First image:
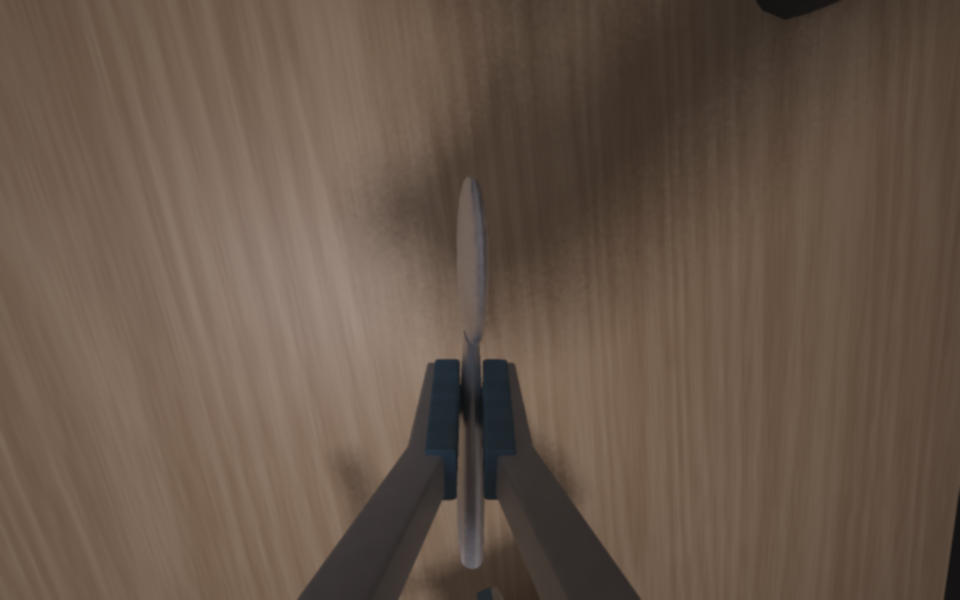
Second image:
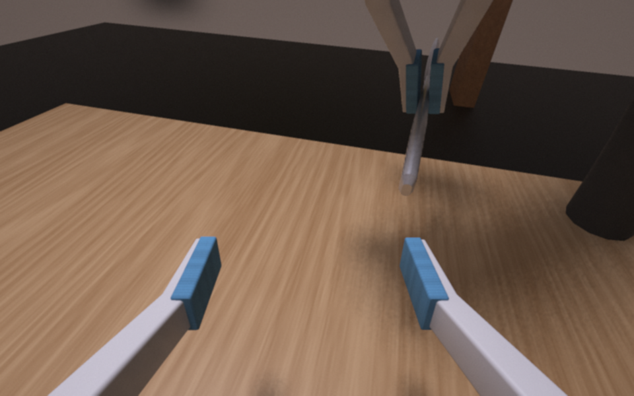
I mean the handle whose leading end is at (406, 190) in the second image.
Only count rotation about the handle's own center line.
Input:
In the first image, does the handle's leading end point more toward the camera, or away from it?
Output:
Away
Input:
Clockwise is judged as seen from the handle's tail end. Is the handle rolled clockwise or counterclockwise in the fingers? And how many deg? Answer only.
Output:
Counterclockwise, 10.3°
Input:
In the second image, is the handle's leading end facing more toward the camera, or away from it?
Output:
Toward
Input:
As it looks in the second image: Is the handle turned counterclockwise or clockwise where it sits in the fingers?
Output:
Clockwise
